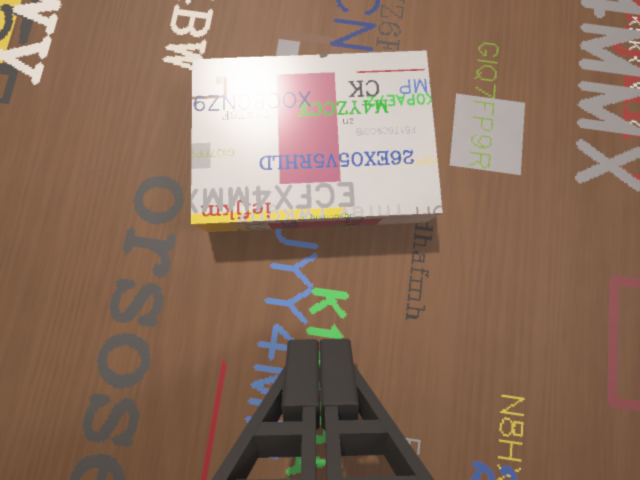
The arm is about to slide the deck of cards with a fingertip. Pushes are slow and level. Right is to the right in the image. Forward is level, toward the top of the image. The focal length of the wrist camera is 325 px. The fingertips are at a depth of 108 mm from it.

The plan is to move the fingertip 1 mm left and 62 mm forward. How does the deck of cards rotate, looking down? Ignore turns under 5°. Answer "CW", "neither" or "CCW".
neither
